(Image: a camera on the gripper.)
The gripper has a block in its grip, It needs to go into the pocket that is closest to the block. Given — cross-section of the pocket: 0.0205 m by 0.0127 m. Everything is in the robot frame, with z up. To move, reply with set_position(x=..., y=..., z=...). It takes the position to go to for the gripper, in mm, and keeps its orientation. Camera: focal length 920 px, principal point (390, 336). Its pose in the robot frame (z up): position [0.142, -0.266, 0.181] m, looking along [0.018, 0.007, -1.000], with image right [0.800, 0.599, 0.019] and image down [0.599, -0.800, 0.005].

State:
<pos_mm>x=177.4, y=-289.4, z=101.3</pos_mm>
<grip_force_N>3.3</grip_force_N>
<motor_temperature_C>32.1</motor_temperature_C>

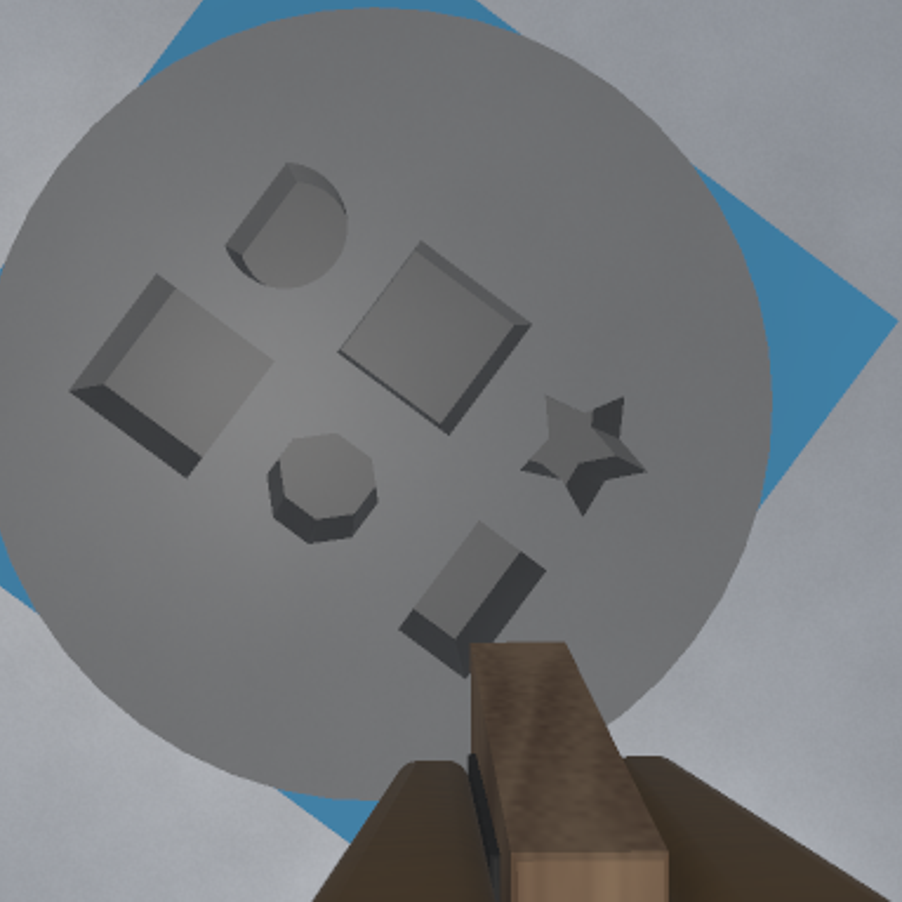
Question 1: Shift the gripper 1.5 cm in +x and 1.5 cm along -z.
set_position(x=192.4, y=-289.4, z=86.3)
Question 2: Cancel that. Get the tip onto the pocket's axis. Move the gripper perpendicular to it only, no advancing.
set_position(x=177.3, y=-289.3, z=101.3)
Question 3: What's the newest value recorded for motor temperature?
32.1 C
